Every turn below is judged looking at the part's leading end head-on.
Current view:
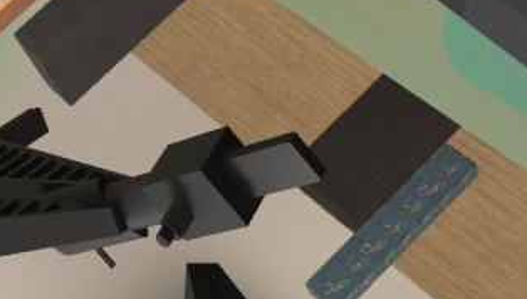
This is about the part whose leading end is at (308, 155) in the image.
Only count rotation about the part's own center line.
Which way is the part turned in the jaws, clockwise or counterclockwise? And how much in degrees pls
counterclockwise, 15.8 degrees
